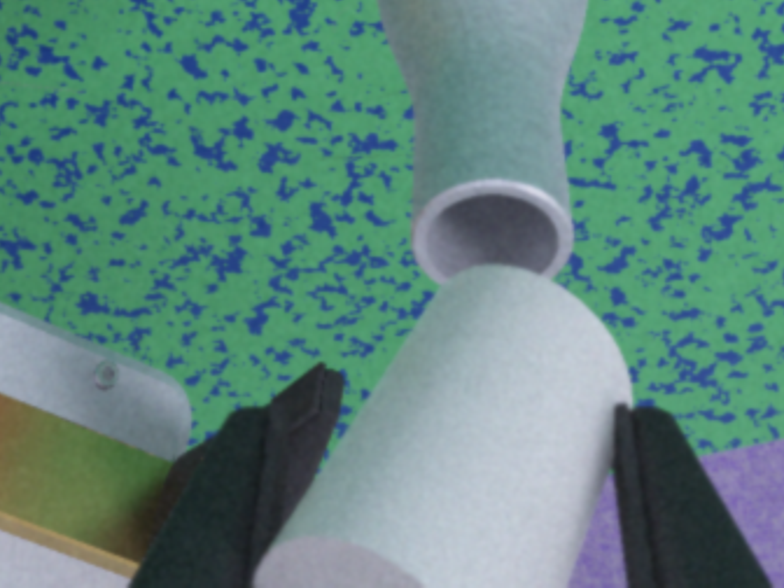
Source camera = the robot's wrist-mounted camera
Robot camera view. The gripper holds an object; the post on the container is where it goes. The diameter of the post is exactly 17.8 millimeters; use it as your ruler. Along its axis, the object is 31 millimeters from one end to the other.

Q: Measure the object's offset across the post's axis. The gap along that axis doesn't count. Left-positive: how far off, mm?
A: -2.9 mm

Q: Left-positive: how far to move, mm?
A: 2.9 mm

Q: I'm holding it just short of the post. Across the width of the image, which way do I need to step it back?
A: To the left.

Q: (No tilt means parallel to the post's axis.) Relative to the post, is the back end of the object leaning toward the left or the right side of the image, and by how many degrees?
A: Toward the left side, 24.4 degrees

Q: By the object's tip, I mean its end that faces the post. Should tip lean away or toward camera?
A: toward
